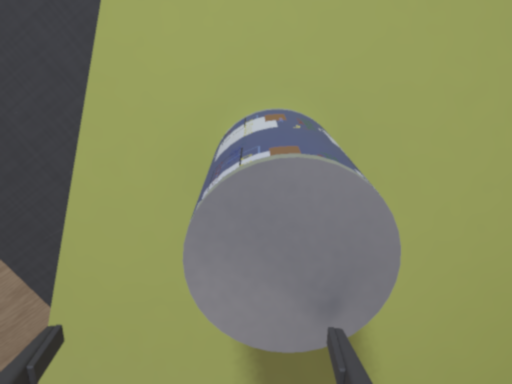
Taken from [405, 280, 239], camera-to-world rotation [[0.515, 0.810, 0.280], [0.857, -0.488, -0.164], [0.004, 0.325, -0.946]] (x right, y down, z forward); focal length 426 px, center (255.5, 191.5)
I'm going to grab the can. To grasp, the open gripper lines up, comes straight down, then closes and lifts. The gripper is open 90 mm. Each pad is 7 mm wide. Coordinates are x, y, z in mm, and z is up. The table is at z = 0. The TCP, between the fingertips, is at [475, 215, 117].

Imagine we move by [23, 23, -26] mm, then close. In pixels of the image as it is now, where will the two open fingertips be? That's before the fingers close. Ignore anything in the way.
[171, 307] and [391, 309]

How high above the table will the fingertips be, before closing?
90 mm

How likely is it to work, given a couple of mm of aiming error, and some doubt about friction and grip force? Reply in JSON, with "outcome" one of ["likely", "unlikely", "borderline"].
{"outcome": "unlikely"}

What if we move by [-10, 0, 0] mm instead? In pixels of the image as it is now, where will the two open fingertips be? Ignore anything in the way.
[44, 310] and [312, 312]

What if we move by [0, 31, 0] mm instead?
[138, 291] and [409, 293]

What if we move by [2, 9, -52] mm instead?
[129, 254] and [327, 256]

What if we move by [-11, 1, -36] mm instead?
[86, 257] and [304, 260]

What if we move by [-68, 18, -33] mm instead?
[20, 118] and [268, 122]
